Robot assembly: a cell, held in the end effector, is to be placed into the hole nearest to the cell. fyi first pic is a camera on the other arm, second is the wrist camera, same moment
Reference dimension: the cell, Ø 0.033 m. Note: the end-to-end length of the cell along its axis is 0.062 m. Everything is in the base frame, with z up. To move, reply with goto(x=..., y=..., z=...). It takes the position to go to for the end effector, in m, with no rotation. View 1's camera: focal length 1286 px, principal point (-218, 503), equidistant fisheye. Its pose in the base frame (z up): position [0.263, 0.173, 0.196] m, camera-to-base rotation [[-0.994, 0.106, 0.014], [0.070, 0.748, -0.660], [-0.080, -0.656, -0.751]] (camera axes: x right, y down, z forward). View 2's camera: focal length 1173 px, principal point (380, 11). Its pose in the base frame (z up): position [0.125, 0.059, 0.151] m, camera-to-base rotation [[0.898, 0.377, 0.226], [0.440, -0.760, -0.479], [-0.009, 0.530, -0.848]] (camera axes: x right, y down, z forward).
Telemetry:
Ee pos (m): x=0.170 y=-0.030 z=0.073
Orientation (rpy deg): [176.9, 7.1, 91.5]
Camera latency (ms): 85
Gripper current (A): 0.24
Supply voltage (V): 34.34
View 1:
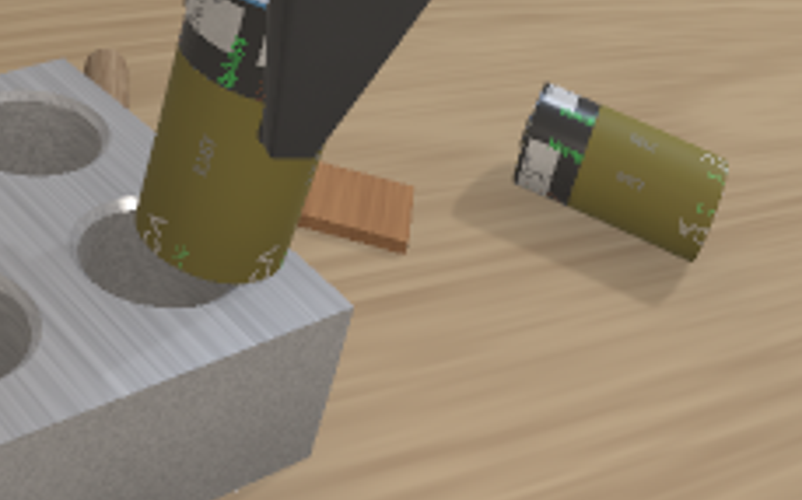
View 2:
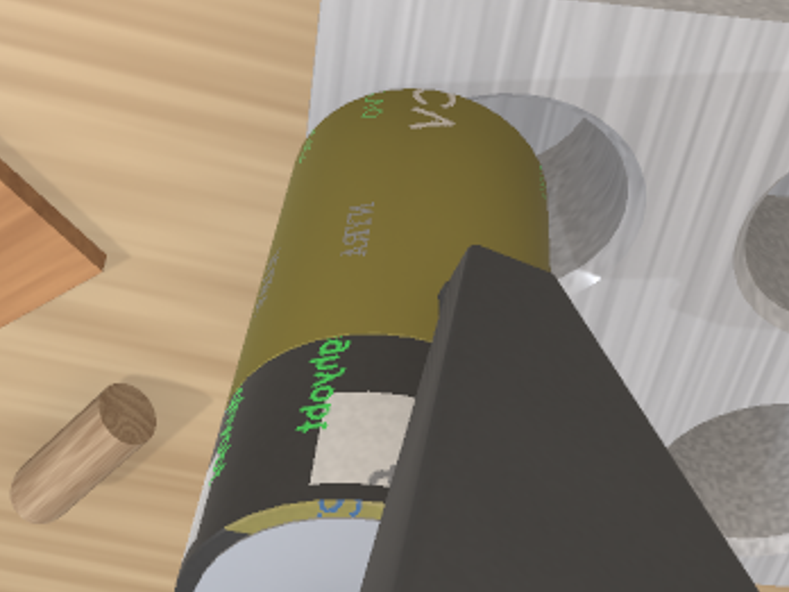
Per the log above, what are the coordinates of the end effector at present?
x=0.170 y=-0.030 z=0.073

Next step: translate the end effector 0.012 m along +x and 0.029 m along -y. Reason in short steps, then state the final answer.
Now at x=0.170 y=-0.030 z=0.073
Move by x=0.012 y=-0.029 z=0.000
x: 0.170 + 0.012 = 0.182
y: -0.030 - 0.029 = -0.059
z: 0.073 + 0.000 = 0.073
=> goto(x=0.182, y=-0.059, z=0.073)
